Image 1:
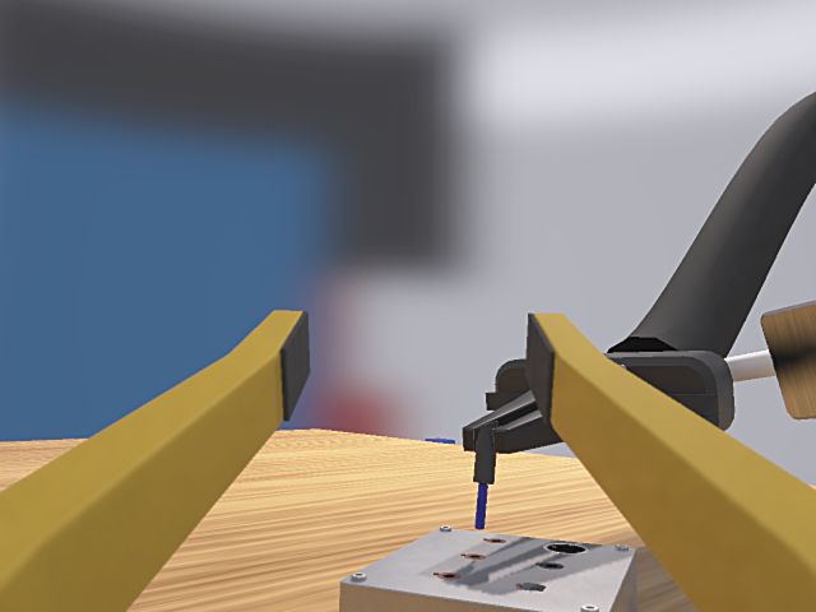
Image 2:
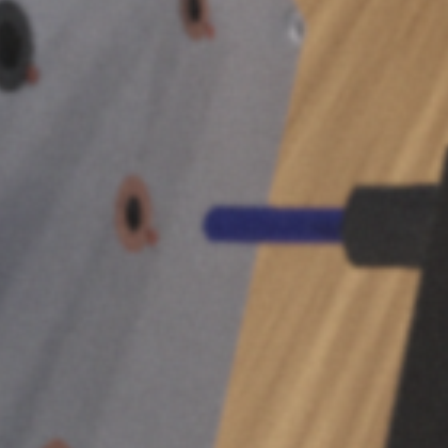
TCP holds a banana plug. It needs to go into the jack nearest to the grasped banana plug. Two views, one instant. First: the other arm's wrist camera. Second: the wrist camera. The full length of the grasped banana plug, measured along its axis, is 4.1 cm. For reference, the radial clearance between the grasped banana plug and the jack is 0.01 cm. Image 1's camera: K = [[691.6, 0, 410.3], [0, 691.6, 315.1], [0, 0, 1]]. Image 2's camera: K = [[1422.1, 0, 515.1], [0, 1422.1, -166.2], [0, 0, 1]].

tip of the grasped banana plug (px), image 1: (479,529)
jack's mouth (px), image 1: (474,556)
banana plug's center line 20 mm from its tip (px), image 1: (483,478)
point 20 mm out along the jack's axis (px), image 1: (475,504)
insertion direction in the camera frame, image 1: [-0.02, 1.00, -0.09]
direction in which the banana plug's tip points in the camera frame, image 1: [-0.11, 0.98, -0.19]
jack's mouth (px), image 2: (133,213)
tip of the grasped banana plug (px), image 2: (208,224)
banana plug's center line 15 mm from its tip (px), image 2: (333,225)
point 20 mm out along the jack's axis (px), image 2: (301,199)
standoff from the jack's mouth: 10.1 mm
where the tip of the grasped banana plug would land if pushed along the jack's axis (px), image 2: (123,231)
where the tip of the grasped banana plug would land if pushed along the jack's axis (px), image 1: (479,555)

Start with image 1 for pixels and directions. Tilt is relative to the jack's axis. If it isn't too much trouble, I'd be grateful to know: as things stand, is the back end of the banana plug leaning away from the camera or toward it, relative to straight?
Away

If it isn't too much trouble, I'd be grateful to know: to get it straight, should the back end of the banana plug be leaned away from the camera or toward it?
Toward

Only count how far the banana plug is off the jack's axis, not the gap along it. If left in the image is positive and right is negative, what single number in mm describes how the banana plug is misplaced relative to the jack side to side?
-1.7 mm

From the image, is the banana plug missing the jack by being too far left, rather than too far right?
No

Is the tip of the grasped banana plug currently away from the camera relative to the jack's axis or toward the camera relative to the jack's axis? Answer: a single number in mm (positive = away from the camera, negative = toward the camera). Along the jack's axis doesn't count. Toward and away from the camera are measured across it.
2.4

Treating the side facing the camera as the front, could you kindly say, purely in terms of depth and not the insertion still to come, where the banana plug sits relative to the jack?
Behind it

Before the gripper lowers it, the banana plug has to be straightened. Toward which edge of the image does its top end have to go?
Left

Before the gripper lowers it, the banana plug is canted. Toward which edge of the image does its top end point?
Right
